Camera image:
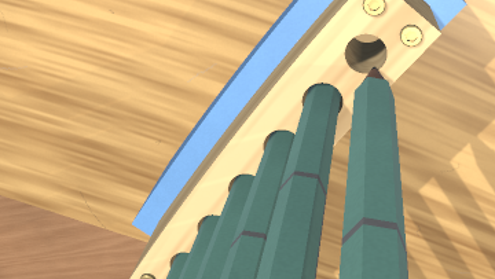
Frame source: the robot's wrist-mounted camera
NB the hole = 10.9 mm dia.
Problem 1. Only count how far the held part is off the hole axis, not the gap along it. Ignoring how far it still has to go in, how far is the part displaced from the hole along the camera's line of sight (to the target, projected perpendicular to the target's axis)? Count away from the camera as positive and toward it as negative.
+3.5 mm
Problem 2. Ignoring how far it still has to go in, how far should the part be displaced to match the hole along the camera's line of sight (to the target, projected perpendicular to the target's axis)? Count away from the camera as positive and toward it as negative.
-3.5 mm
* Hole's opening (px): (366, 53)
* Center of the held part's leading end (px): (374, 68)
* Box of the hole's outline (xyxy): [344, 33, 387, 73]
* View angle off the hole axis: 15 deg
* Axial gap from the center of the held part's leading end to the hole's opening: 1.1 mm
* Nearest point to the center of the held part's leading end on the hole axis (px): (365, 55)
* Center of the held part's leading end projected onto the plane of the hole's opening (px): (374, 66)
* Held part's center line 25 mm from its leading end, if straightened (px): (374, 100)
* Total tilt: 0 deg
